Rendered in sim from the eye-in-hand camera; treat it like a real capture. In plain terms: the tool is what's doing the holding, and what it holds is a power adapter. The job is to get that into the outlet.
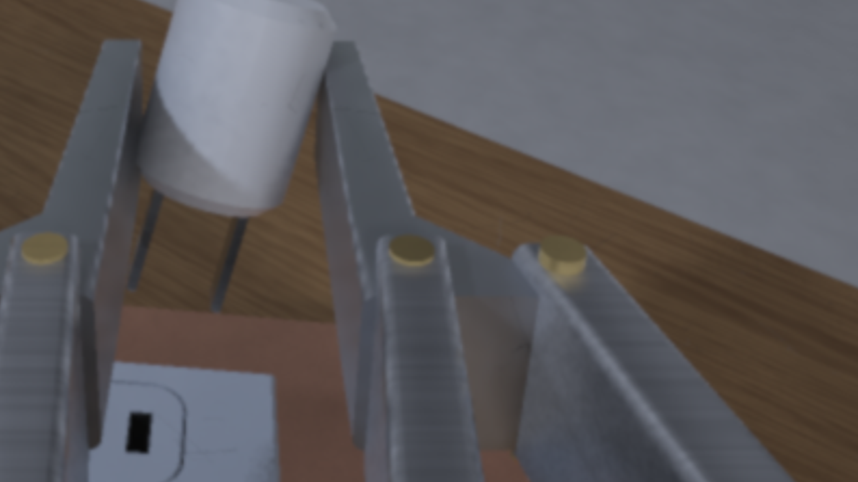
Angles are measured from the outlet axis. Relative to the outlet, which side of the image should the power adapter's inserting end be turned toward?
Right

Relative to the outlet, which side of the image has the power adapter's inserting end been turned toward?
Left

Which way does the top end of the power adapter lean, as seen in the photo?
Right

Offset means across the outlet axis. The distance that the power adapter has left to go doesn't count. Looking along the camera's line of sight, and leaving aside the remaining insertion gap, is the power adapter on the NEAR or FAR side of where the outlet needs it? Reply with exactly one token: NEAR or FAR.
FAR

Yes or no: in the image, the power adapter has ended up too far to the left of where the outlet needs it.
No

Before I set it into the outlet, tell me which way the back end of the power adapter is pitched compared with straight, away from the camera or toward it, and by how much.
Away from the camera by 15.1°
